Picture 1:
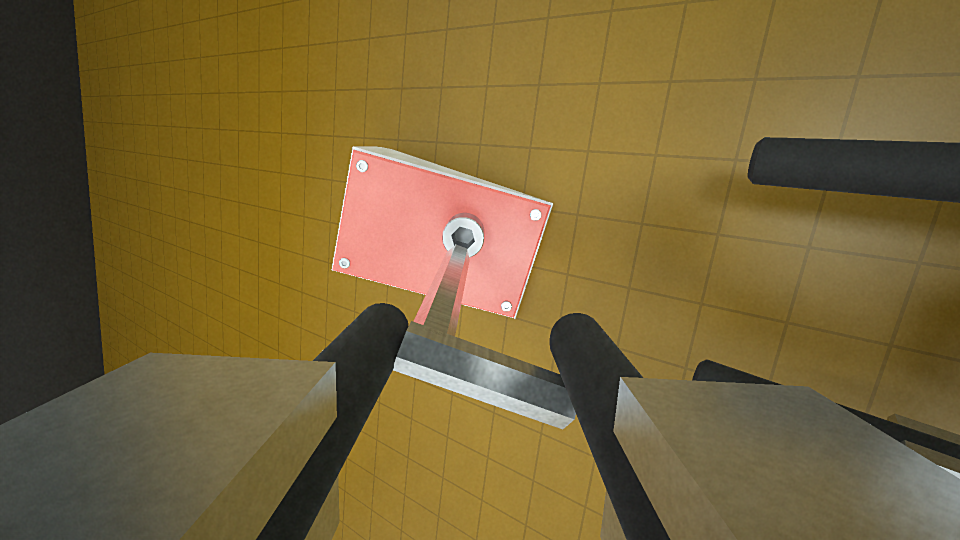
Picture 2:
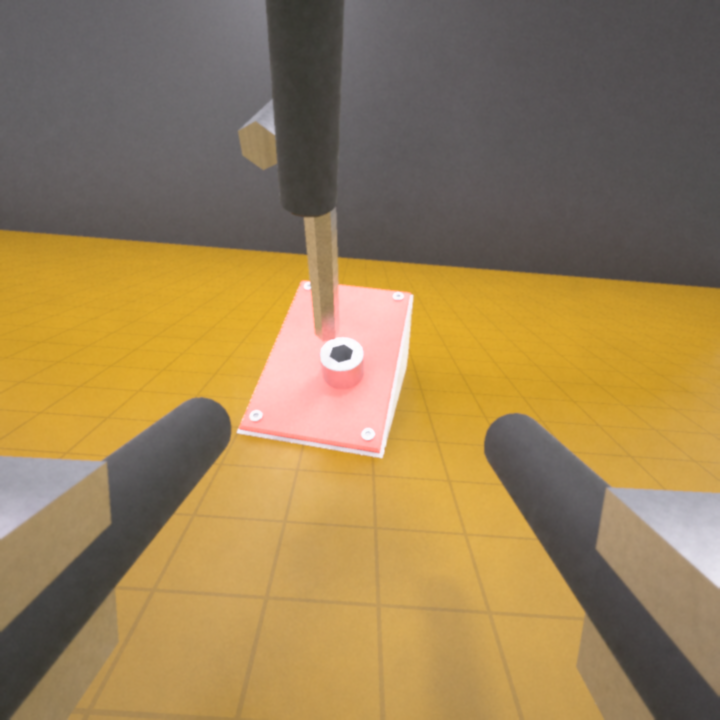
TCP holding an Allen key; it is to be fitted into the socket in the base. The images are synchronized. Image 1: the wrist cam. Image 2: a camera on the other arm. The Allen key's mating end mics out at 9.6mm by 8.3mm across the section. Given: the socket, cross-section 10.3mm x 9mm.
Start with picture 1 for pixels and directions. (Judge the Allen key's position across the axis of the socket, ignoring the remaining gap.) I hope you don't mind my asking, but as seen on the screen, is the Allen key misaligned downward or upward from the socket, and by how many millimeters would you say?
Downward, 4.7 mm
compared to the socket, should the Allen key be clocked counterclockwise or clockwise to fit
counterclockwise
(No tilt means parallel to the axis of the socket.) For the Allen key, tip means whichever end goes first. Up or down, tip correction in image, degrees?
Up 2.4°
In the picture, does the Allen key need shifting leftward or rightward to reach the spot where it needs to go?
It needs shifting rightward.
